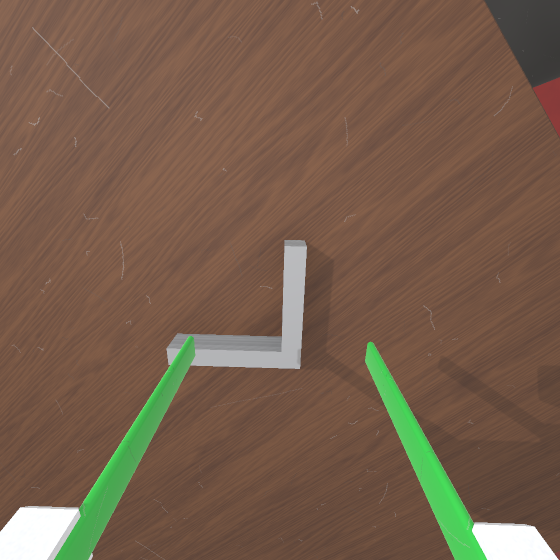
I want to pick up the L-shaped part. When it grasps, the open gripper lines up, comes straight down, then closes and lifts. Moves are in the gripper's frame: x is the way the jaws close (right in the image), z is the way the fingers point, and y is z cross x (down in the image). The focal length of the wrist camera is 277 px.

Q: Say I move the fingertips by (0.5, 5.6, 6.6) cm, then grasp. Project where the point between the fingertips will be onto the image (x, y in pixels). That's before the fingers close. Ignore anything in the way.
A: (286, 363)

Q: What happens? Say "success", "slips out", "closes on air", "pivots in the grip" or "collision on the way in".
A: collision on the way in
